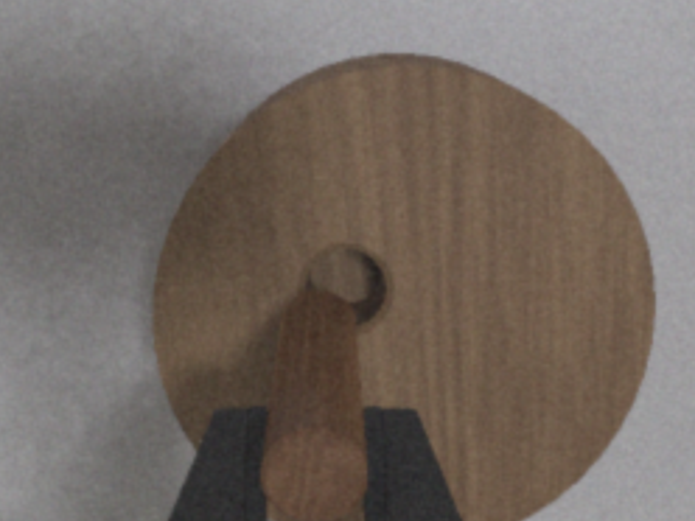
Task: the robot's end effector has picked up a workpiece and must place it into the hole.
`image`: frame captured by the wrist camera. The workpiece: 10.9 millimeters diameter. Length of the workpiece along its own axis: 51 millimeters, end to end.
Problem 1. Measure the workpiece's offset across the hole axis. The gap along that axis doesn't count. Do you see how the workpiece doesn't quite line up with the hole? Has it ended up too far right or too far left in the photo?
It's ended up too far left.

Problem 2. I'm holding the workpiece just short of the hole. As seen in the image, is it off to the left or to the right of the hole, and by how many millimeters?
To the left, 4 mm

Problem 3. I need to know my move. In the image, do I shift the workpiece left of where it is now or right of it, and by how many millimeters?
Right of it, 4 mm

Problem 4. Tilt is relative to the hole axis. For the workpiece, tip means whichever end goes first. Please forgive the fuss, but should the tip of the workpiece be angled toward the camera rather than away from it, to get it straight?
No

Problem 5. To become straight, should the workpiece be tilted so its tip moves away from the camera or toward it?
It should be tilted so its tip moves away from the camera.

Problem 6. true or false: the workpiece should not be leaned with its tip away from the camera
false

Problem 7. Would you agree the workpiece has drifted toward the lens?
No

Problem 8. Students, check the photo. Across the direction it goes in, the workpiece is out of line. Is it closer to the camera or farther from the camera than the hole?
Farther
